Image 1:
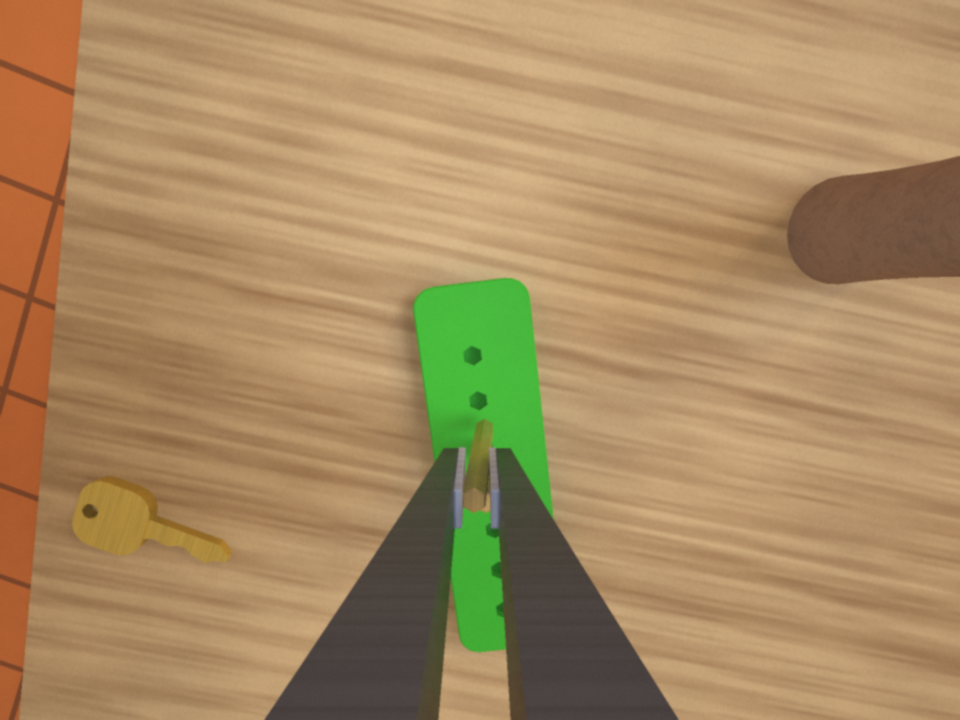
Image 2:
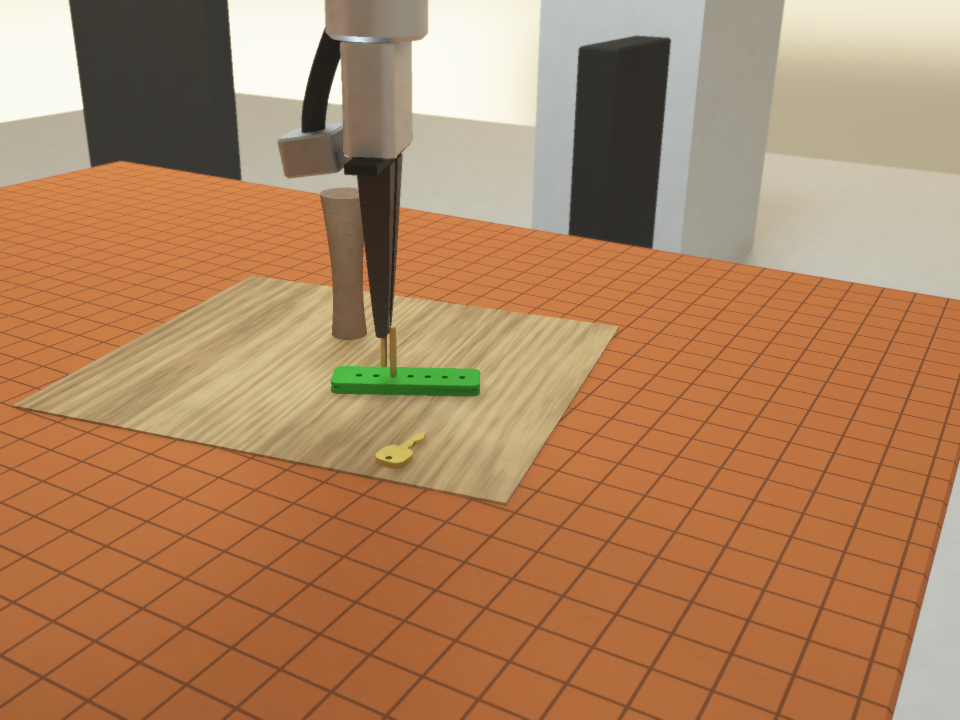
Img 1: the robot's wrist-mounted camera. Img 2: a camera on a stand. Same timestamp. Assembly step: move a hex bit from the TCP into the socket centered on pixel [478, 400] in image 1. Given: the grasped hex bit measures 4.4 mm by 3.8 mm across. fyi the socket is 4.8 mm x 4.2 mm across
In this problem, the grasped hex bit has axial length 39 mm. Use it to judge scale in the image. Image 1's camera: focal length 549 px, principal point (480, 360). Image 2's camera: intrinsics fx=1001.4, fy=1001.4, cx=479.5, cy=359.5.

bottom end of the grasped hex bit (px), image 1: (484, 427)
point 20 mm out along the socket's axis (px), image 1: (478, 423)
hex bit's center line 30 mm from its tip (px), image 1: (477, 478)
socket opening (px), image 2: (376, 375)
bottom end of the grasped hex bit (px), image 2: (383, 366)
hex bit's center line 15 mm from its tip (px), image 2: (383, 345)
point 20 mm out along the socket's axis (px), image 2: (375, 346)
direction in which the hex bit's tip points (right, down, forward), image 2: [-0.04, 0.90, 0.44]
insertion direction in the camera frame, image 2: [-0.02, 0.92, 0.39]
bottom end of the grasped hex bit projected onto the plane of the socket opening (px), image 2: (384, 375)
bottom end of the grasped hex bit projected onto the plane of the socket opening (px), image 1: (484, 420)
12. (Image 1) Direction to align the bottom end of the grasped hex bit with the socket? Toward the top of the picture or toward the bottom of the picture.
up
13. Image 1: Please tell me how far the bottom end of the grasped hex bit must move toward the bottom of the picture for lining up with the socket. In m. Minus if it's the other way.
-0.005
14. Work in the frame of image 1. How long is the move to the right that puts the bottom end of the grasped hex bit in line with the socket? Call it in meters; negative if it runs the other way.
-0.002
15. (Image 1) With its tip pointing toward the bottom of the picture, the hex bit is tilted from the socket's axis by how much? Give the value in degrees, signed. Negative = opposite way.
-1
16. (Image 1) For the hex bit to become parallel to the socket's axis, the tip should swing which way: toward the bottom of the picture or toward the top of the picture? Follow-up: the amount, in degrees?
down, 1 deg
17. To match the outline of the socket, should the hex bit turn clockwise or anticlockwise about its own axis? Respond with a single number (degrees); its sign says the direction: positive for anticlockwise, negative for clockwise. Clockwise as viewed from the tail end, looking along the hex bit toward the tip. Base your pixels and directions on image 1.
+7
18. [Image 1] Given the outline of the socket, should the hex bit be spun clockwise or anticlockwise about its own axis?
anticlockwise
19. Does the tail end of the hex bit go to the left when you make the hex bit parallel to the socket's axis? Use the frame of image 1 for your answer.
no
